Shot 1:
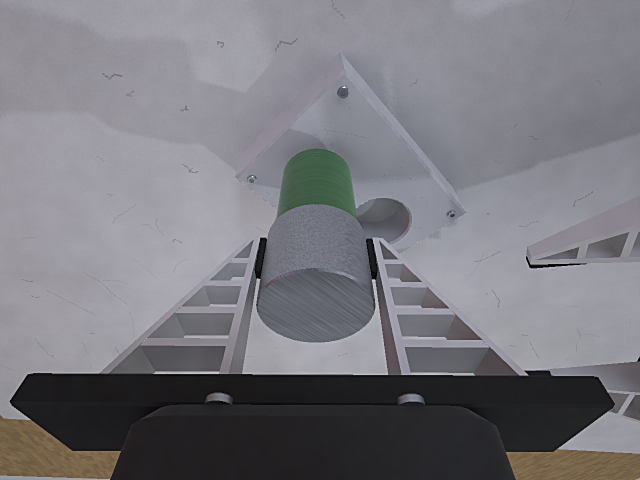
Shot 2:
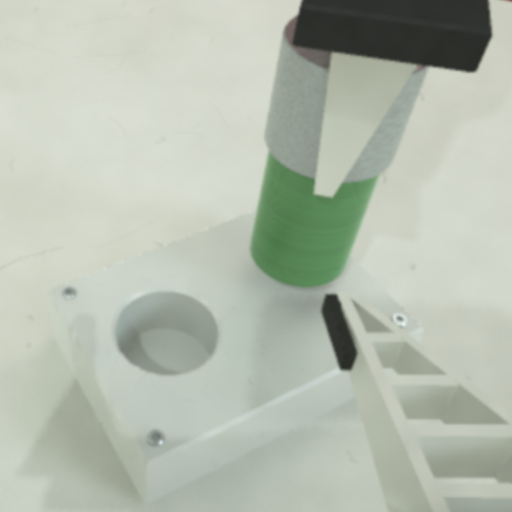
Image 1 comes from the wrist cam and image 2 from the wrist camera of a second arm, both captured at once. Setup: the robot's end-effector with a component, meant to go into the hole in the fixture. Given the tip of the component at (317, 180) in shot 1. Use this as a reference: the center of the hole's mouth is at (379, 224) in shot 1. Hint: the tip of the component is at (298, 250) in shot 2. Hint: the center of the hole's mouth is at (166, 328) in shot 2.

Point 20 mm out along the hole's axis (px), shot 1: (386, 252)
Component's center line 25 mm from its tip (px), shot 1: (316, 218)
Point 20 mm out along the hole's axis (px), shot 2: (169, 282)
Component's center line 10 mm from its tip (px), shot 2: (305, 225)
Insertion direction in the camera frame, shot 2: [0.01, 0.63, 0.77]
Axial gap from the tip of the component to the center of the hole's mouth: 10.1 mm
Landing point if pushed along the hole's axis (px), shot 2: (291, 273)
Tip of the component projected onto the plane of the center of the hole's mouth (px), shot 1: (316, 168)
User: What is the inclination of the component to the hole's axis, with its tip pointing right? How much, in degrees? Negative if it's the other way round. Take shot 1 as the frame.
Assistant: 1
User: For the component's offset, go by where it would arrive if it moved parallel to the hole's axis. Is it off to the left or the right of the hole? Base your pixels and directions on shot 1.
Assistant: left
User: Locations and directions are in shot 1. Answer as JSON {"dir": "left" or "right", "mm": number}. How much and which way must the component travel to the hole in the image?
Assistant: {"dir": "right", "mm": 24.5}
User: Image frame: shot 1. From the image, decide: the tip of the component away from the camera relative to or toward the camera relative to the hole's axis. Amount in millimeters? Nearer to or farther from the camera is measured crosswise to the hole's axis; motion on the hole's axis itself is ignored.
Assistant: Toward, 36.2 mm
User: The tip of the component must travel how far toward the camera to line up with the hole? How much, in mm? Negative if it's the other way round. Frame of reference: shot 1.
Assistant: -36.2
